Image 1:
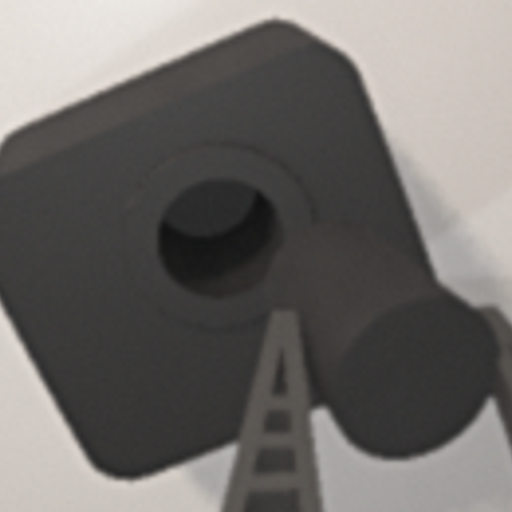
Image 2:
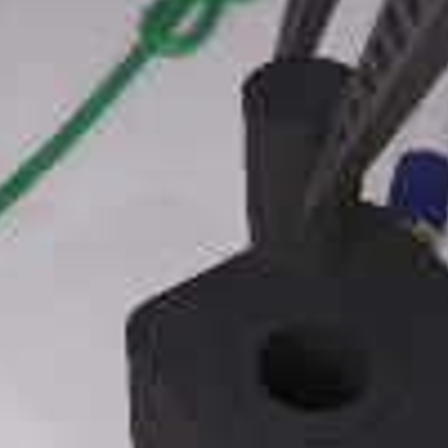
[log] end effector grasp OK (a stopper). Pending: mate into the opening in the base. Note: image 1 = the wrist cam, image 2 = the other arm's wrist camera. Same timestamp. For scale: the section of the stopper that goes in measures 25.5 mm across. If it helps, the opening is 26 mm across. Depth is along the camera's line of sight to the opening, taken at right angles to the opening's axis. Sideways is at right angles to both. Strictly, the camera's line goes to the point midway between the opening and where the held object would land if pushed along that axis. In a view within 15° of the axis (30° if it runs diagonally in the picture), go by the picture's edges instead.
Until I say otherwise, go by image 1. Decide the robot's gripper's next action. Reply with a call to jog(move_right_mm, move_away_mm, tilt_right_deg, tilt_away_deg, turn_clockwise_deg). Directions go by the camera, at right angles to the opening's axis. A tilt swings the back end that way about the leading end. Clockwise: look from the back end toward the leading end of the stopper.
jog(-15.6, -7.2, -7, -3, 0)
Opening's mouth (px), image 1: (220, 239)
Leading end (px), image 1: (327, 282)
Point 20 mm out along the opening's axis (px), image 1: (231, 275)
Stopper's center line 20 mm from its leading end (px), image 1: (368, 326)
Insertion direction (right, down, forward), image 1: [-0.08, -0.19, 0.98]
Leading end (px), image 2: (302, 240)
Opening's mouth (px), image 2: (313, 366)
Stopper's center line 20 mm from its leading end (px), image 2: (304, 168)
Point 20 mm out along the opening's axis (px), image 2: (318, 309)
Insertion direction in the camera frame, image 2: [-0.04, 0.73, 0.68]
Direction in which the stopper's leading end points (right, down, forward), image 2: [-0.02, 0.82, 0.58]
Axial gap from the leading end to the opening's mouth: 23.8 mm
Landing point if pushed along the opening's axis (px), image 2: (296, 310)
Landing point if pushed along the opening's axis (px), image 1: (303, 239)

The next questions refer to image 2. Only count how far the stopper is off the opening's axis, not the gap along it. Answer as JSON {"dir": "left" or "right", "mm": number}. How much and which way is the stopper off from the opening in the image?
{"dir": "left", "mm": 5.0}

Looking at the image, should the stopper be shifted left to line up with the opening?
No
